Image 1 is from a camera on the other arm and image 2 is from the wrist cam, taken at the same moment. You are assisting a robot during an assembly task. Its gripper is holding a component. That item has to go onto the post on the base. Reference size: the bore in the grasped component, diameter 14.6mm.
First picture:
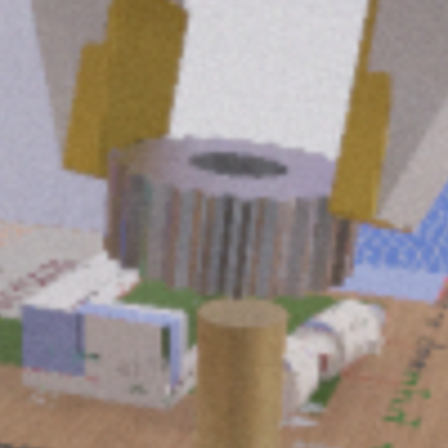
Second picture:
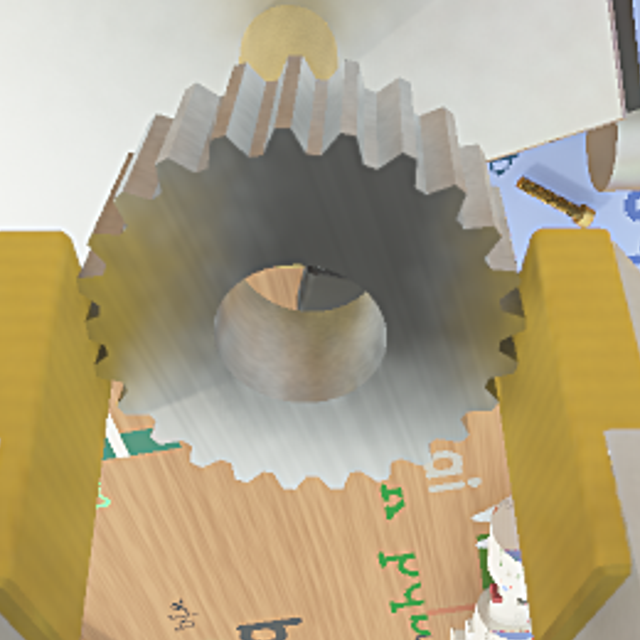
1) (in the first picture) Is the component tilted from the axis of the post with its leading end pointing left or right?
Left
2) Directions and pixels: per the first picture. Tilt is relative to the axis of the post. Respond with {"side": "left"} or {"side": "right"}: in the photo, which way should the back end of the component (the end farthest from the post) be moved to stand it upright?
{"side": "left"}
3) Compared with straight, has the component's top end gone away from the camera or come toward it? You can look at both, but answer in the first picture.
Toward
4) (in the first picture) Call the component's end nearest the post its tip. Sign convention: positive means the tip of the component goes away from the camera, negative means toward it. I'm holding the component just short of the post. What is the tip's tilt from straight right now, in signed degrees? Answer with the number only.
2
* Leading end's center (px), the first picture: [228, 255]
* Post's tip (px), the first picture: [242, 312]
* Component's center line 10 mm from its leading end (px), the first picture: [235, 190]
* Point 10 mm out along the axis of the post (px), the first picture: [245, 249]
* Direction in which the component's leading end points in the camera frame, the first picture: [-0.10, 0.91, 0.39]
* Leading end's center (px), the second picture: [309, 250]
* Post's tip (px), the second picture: [286, 212]
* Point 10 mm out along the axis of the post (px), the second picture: [285, 265]
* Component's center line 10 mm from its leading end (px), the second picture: [302, 311]
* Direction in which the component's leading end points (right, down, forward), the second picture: [0.03, -0.65, 0.76]
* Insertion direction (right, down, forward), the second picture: [-0.04, -0.65, 0.76]
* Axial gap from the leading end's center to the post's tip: 8.8 mm
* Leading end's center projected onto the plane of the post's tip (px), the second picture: [308, 204]
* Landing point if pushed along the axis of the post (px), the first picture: [226, 311]
